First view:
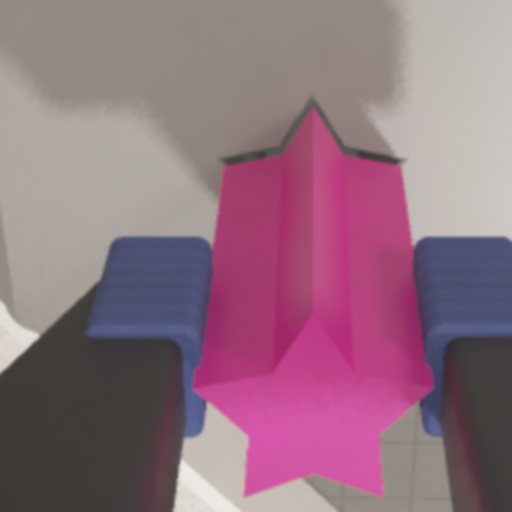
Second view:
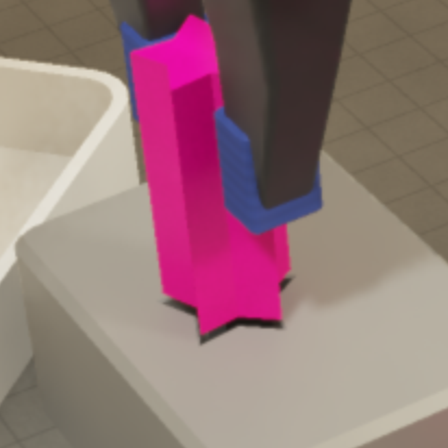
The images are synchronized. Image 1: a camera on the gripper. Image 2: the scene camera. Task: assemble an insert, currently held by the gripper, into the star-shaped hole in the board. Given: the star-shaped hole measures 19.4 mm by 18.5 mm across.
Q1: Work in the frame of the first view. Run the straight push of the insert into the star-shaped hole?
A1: Yes. It's lined up and straight, so slide it straight in.

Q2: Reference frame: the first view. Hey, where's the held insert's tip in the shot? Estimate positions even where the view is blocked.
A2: (312, 192)

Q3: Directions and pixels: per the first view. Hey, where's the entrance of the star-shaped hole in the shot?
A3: (311, 187)

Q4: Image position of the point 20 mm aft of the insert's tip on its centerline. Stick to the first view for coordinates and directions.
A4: (313, 288)

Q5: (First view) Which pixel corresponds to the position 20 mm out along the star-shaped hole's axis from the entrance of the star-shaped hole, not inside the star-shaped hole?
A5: (311, 280)

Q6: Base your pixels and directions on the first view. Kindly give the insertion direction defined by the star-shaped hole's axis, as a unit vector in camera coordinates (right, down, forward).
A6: [-0.02, -0.51, 0.86]

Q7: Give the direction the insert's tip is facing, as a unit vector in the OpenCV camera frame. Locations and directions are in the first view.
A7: [-0.02, -0.51, 0.86]

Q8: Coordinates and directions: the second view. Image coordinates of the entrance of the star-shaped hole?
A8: (231, 301)

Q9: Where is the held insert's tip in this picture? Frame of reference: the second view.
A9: (230, 293)

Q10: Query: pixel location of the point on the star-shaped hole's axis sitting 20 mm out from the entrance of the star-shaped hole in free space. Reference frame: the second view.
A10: (218, 186)

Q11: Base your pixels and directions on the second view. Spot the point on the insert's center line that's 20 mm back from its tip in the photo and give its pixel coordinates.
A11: (217, 178)

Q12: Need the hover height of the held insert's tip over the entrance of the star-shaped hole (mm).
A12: 1.4 mm

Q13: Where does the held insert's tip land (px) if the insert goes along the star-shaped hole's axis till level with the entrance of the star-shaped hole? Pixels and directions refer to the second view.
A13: (231, 301)

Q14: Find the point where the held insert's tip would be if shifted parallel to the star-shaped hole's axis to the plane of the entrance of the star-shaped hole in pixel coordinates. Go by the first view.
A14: (312, 187)
